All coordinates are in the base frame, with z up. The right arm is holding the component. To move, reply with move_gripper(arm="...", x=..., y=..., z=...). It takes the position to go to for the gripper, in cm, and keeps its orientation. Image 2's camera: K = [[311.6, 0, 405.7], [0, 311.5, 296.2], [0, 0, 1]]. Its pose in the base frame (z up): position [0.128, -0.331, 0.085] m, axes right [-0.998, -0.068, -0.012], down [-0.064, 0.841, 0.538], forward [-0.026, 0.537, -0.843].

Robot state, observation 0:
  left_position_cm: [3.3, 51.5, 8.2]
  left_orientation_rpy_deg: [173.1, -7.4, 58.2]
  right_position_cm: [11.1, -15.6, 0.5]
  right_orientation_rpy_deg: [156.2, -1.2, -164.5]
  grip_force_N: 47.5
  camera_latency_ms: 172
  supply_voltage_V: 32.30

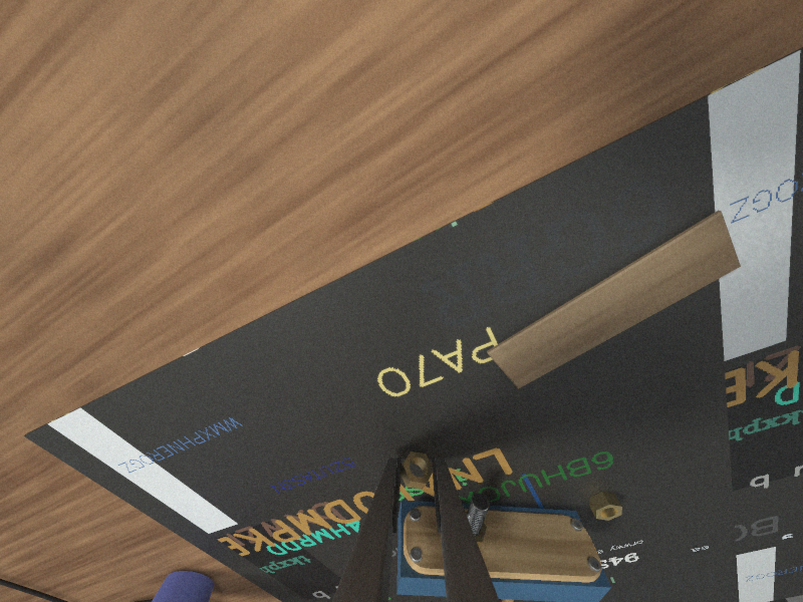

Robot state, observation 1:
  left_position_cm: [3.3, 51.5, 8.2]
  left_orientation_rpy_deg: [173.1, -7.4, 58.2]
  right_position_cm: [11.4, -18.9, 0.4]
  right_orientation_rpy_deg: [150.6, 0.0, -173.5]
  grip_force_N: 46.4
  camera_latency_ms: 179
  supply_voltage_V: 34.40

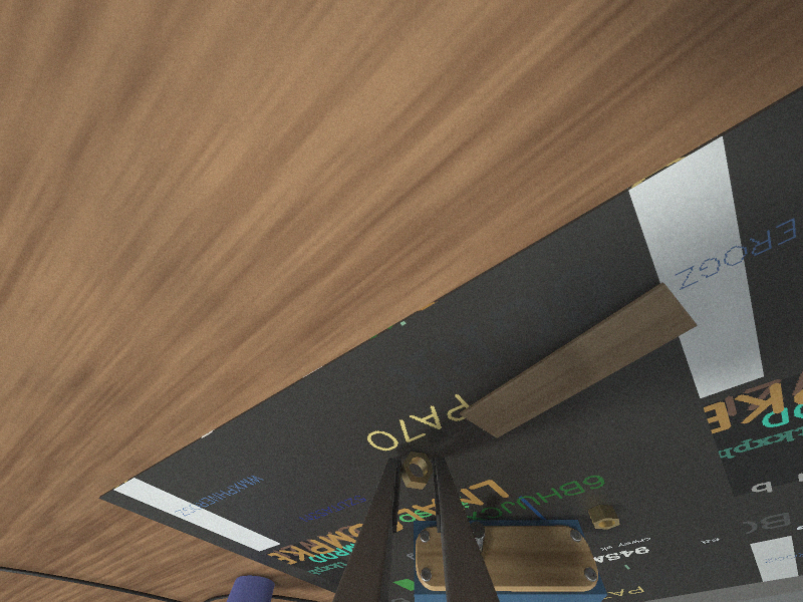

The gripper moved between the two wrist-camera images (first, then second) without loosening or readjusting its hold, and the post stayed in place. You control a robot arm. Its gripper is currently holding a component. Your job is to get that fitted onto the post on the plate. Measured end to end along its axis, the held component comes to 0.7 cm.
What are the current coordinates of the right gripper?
[11.4, -18.9, 0.4]
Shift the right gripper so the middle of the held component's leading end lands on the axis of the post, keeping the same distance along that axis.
move_gripper(arm="right", x=8.4, y=-19.2, z=1.3)
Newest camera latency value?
179 ms
